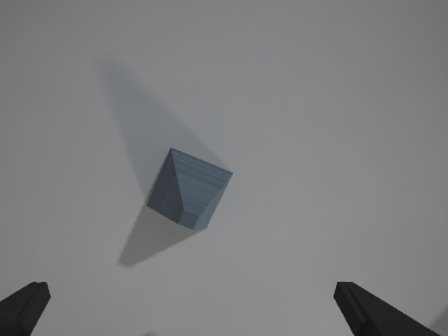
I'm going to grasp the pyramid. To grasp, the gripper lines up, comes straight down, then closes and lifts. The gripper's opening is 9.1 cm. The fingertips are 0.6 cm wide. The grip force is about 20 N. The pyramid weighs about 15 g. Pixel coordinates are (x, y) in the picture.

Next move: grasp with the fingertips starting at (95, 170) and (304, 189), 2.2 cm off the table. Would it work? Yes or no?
No
